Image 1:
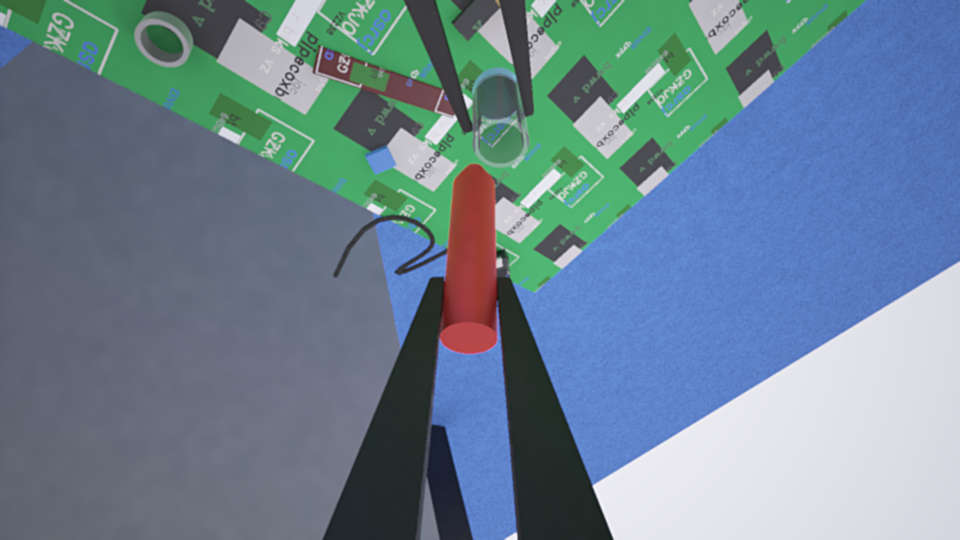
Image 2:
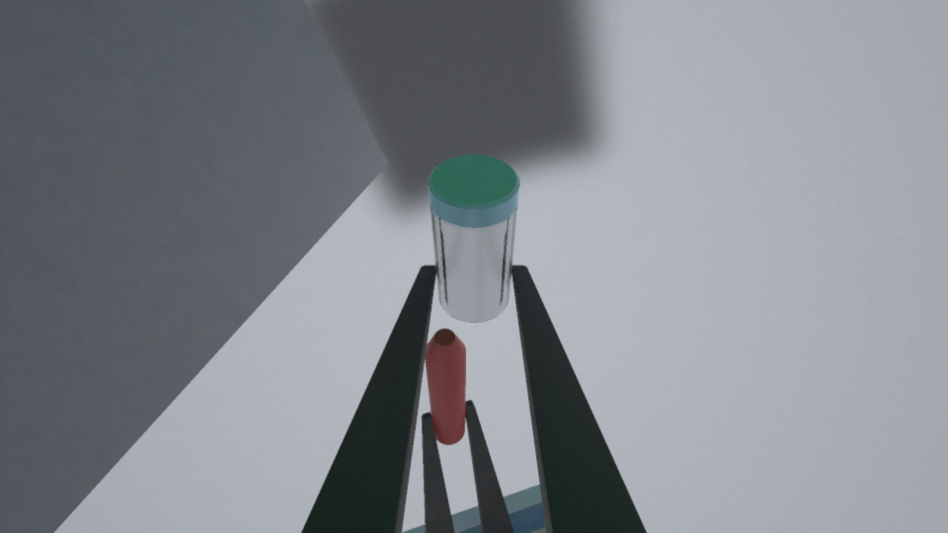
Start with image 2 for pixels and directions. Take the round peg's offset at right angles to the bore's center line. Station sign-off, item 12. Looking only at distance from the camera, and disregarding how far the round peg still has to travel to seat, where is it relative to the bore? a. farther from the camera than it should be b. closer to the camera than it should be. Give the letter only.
b

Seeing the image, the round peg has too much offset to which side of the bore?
The left
